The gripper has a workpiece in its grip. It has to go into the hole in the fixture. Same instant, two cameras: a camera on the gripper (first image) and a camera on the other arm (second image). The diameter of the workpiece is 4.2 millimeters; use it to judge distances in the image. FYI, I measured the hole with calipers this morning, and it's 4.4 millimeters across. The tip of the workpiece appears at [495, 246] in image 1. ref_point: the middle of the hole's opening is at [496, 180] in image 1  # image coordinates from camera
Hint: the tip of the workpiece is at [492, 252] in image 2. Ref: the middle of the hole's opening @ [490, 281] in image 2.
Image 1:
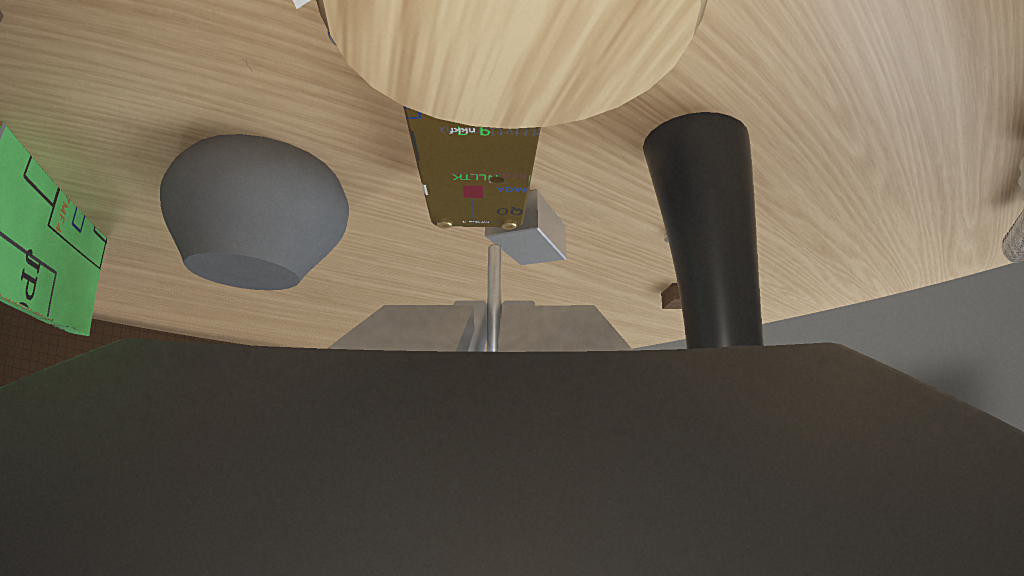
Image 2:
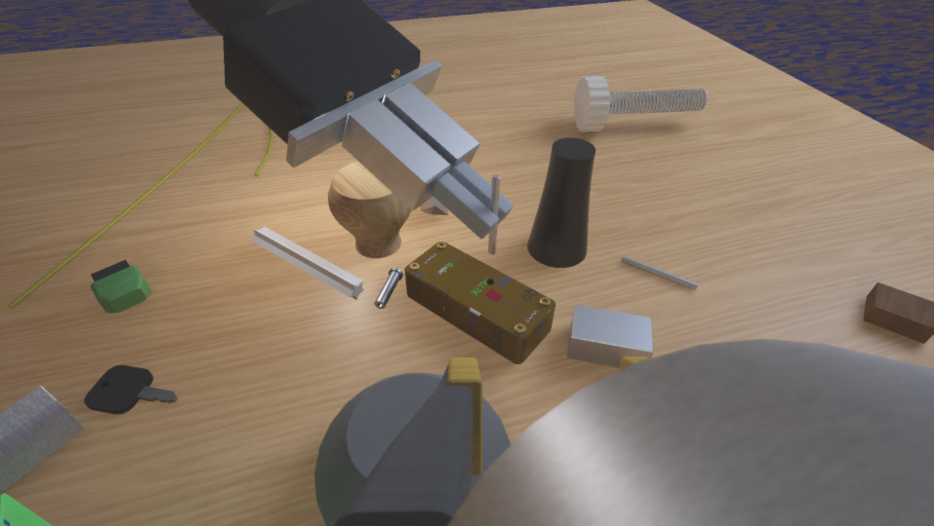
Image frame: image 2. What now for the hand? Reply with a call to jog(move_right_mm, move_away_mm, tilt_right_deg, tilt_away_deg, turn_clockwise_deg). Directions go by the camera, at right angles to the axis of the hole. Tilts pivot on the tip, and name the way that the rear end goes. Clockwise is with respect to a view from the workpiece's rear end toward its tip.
jog(0.0, 0.1, 0, 0, 0)
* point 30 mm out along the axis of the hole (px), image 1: [494, 270]
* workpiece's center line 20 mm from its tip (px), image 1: [494, 311]
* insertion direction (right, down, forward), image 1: [0.00, -0.96, 0.28]
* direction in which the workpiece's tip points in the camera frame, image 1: [0.00, -0.96, 0.28]
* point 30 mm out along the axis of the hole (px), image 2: [492, 241]
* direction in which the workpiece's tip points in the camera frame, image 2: [-0.01, 0.74, 0.68]
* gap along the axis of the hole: 22 mm
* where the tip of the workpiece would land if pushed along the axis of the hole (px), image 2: [490, 281]
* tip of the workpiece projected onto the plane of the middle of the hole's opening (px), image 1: [495, 180]
